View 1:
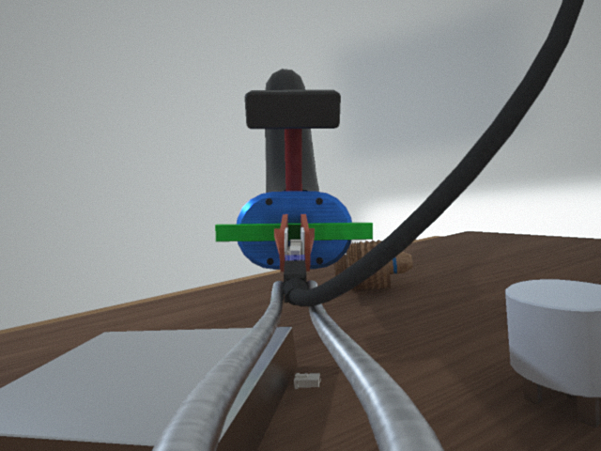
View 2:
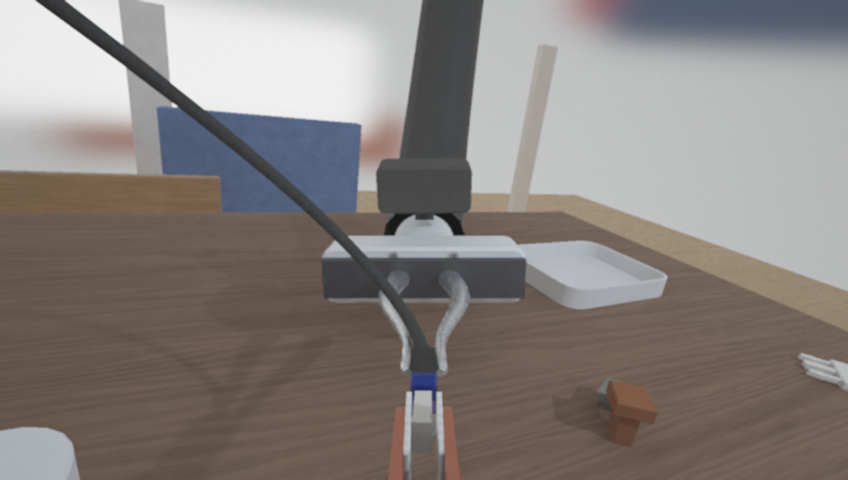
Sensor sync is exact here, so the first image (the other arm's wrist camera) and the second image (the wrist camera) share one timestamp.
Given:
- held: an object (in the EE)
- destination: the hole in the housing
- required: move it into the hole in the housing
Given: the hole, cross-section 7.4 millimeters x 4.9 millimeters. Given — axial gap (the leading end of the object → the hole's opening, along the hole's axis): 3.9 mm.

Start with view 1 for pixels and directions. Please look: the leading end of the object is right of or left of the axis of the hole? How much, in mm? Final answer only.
0 mm
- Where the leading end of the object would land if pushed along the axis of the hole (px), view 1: [295, 261]
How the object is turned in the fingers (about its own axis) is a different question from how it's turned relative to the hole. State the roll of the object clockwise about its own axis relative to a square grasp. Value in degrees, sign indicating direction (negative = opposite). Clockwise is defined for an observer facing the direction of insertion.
0.0
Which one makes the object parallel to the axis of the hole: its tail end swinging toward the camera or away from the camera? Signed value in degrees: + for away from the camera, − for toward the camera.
-0.2
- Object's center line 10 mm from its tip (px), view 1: [296, 251]
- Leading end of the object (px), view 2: [423, 401]
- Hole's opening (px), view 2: [424, 401]
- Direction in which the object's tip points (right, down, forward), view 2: [0.04, -0.22, 0.97]
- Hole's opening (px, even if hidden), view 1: [295, 267]
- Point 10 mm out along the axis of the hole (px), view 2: [424, 424]
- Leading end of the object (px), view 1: [295, 258]
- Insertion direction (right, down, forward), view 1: [0.02, 0.20, -0.98]
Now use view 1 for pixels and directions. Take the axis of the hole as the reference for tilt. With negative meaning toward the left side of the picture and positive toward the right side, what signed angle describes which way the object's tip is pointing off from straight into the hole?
-2.3°
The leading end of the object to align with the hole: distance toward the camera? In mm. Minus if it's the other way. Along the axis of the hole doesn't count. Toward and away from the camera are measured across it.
-3
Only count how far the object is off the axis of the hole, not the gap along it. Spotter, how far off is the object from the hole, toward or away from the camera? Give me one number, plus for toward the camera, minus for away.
+3 mm
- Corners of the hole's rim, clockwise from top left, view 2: [415, 389], [432, 389], [432, 412], [415, 412]
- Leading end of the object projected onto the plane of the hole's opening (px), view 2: [423, 393]
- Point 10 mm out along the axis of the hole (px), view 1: [294, 259]
